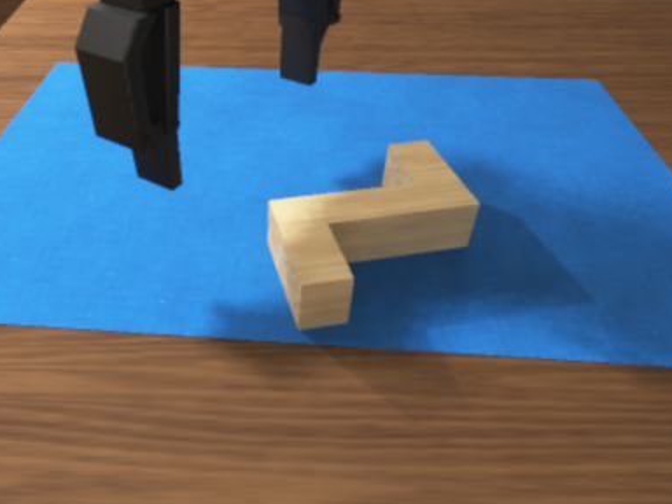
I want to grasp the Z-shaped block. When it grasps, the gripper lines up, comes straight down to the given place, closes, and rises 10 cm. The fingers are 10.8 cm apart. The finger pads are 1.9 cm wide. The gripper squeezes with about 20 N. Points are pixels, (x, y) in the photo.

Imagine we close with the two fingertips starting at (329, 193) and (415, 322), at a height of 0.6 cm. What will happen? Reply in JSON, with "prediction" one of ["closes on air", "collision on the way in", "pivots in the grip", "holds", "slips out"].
{"prediction": "holds"}
